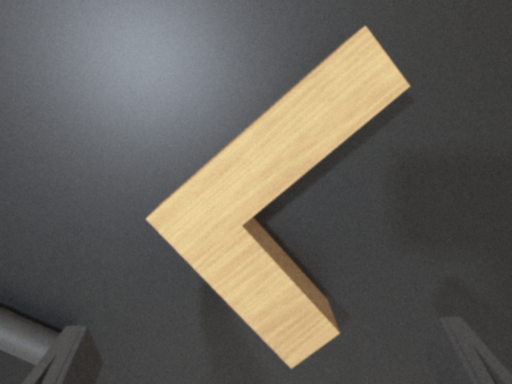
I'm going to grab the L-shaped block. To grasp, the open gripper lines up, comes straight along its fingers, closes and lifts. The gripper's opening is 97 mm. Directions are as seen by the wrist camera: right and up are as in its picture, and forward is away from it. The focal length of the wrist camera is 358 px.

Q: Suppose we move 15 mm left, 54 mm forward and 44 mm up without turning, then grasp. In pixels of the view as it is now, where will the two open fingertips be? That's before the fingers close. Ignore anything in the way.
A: (116, 192) and (337, 186)

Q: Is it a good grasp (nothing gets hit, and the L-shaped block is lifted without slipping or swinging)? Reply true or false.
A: true
